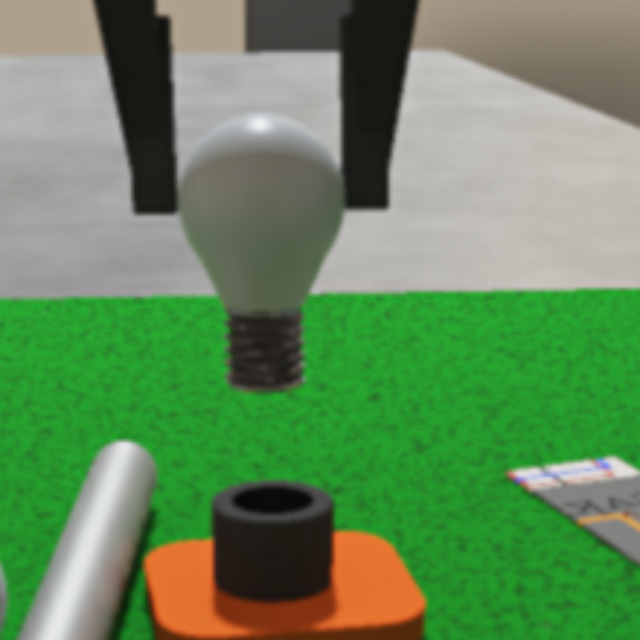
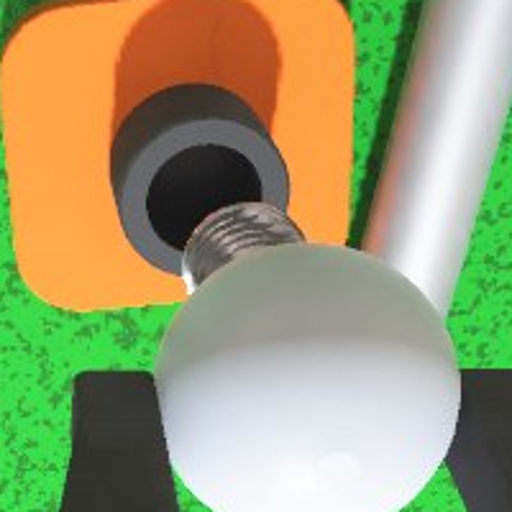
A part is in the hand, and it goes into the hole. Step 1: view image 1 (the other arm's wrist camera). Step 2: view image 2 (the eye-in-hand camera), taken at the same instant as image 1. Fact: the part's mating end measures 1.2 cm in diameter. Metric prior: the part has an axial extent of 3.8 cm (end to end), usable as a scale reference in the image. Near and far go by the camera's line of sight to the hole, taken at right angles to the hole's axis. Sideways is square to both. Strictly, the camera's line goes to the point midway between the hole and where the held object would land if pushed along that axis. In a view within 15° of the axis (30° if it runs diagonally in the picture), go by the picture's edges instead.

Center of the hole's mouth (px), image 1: (272, 499)
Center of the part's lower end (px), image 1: (265, 384)
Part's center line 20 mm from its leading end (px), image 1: (262, 246)
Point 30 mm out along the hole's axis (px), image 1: (270, 304)
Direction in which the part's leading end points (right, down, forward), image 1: [0.01, 0.93, 0.38]
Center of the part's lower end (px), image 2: (242, 257)
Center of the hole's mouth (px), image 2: (204, 200)
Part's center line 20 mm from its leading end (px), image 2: (285, 354)
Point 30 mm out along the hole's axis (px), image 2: (253, 315)
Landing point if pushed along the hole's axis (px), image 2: (213, 192)
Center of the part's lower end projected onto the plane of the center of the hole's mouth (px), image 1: (266, 502)
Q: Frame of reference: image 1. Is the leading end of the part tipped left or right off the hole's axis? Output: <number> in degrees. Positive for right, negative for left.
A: +1
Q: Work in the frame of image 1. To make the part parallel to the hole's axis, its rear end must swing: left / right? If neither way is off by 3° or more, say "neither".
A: neither
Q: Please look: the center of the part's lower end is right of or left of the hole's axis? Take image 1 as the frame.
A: Left
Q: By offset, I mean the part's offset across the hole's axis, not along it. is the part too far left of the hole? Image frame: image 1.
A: yes
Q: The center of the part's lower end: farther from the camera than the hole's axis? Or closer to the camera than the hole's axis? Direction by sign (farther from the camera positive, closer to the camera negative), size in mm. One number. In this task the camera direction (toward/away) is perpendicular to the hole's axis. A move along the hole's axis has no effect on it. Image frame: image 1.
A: -1
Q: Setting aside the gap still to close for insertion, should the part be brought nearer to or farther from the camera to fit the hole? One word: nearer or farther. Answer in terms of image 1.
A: farther
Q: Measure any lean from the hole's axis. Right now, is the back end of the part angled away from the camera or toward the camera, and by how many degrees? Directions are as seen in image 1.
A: Away from the camera, 2 degrees
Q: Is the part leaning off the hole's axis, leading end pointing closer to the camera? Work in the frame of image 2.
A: Yes
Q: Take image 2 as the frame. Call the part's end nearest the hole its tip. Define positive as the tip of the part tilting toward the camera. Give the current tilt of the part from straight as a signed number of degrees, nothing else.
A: 2
